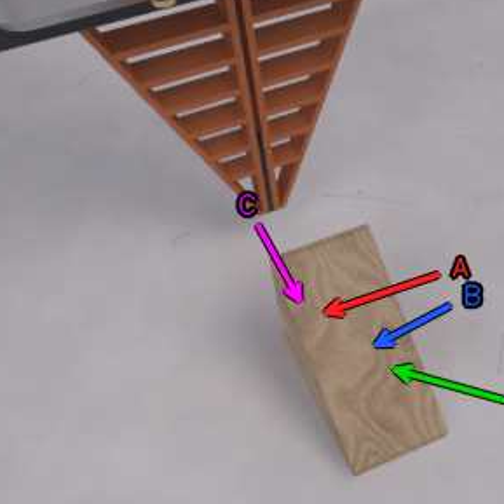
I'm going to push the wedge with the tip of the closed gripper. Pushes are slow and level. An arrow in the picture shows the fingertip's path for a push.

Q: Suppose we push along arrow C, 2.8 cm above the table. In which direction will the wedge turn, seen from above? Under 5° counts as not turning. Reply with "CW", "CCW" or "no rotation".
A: CCW
